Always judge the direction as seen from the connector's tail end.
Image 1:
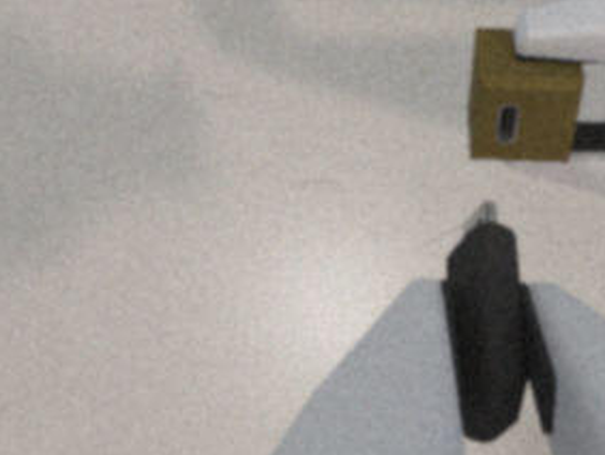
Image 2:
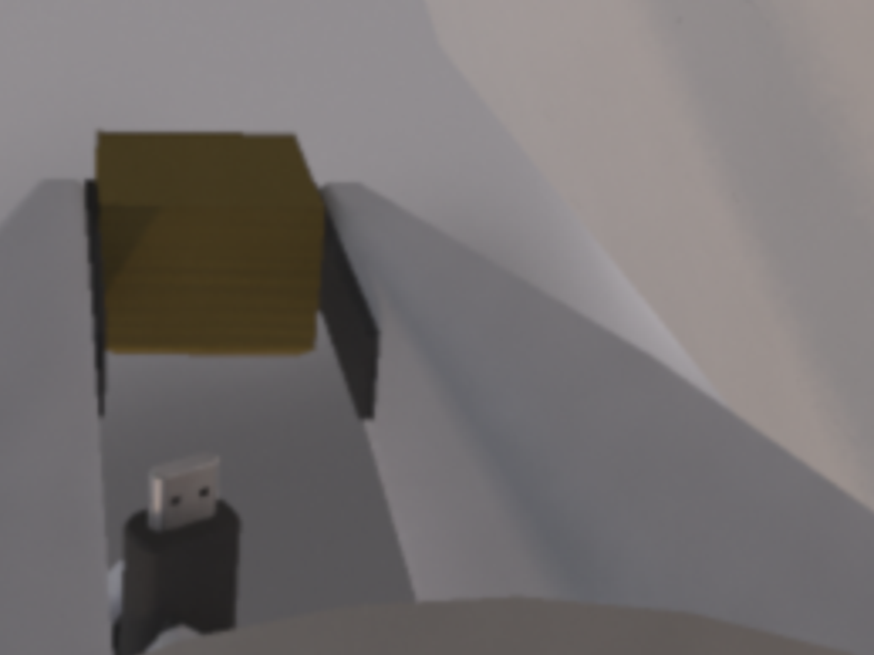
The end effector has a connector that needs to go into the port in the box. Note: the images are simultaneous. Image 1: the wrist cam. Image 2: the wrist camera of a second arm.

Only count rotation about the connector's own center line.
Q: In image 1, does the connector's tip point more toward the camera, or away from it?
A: Away

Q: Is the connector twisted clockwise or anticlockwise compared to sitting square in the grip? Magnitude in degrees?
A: Clockwise, 28°

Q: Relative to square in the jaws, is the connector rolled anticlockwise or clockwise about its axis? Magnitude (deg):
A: Clockwise, 28°
